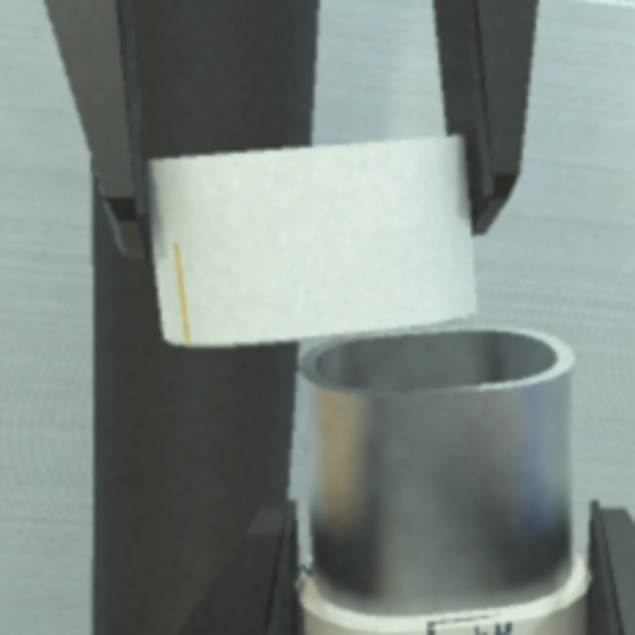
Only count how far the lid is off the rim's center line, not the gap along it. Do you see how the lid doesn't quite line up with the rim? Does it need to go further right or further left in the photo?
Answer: It needs to go further right.

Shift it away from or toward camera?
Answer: Away

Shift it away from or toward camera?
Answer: Away

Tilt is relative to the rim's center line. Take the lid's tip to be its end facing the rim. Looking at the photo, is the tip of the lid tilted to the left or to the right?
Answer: To the right.

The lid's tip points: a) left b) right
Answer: b

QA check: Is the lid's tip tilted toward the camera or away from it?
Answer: The tip is tilted 10° toward the camera.

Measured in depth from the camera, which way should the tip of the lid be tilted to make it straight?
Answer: Away from the camera
